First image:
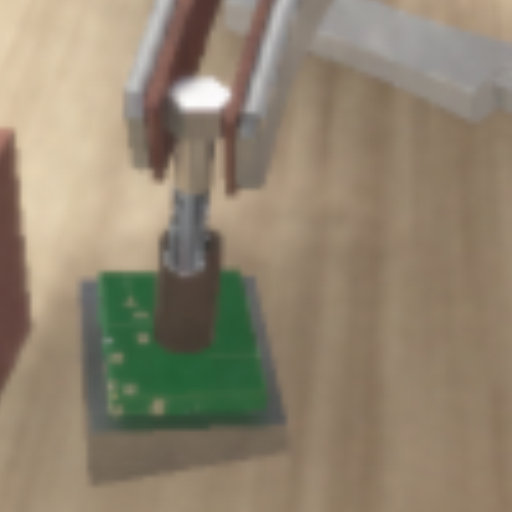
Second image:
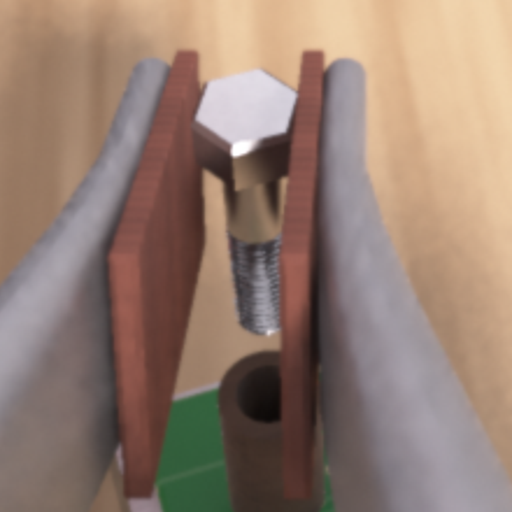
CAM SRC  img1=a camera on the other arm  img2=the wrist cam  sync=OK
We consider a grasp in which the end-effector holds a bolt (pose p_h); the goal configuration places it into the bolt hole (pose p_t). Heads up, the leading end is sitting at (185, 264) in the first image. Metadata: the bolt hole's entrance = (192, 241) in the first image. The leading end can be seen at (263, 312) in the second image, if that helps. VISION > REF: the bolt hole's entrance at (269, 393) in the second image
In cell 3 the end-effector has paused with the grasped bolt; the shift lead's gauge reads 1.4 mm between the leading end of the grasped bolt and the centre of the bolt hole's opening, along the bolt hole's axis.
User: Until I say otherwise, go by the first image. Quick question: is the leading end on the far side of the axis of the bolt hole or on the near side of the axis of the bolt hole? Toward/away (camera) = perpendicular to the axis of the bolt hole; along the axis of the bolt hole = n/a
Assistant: near side

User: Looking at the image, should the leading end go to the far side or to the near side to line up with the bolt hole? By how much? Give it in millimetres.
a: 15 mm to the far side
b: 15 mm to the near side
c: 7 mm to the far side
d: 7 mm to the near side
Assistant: c

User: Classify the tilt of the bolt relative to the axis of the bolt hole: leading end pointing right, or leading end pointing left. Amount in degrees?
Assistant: 0 deg
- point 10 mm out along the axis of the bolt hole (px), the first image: (197, 179)
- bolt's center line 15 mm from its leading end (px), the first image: (193, 167)
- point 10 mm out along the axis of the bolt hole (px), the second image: (263, 322)
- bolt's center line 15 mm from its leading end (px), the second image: (254, 200)
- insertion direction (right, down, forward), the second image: [0.00, 0.72, 0.69]
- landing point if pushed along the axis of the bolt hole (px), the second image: (264, 322)
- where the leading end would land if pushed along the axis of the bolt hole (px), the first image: (184, 272)
